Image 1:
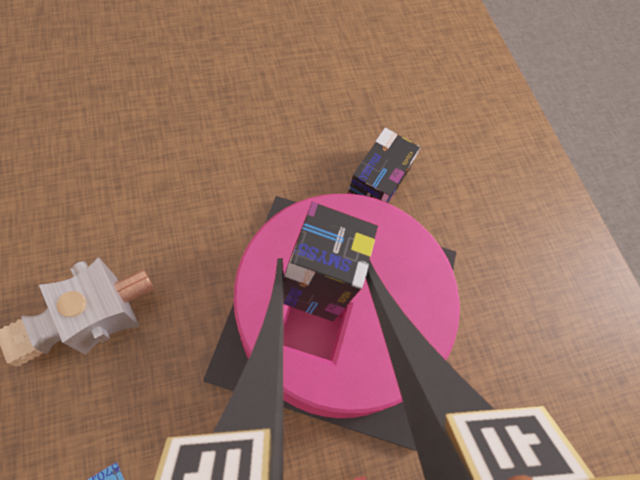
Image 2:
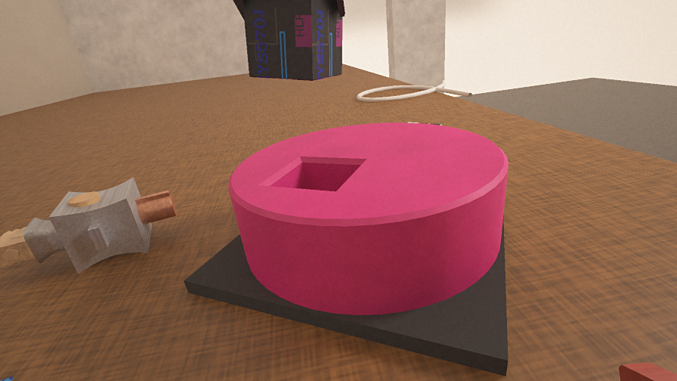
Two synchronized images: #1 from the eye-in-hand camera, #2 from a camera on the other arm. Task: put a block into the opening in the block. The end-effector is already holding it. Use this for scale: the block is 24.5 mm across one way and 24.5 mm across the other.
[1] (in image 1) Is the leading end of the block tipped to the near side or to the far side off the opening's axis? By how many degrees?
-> 3° to the near side
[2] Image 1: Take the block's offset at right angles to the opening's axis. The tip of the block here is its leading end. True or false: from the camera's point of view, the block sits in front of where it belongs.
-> False
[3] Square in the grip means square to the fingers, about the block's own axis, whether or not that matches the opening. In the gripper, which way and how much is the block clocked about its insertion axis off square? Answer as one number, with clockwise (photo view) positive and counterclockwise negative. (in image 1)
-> 21°
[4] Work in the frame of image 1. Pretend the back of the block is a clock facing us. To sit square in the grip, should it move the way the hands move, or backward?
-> It should move backward, 21°.
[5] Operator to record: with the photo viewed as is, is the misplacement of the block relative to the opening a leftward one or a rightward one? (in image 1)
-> Leftward
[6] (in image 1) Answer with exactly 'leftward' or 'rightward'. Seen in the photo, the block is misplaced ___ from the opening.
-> leftward
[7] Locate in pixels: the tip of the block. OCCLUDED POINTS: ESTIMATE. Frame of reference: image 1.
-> x=312, y=284
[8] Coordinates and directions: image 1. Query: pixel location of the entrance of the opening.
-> x=313, y=323
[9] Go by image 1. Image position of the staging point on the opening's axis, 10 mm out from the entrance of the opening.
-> x=314, y=317
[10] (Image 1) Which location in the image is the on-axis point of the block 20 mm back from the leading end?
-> x=322, y=266
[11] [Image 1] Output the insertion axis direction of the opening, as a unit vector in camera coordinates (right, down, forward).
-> [-0.09, 0.41, 0.91]
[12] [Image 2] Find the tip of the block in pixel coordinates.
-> x=297, y=76
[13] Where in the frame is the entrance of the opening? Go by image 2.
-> x=315, y=171
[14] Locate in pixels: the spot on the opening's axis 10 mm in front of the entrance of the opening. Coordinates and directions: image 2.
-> x=311, y=146
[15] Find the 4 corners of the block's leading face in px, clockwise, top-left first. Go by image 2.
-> x=249, y=77, x=286, y=72, x=341, y=74, x=312, y=81
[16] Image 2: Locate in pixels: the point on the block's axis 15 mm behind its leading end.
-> x=296, y=30
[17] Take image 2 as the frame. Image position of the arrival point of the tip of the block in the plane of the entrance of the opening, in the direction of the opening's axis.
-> x=311, y=165
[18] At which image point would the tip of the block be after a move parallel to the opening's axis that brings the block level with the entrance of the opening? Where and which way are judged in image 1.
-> x=307, y=307
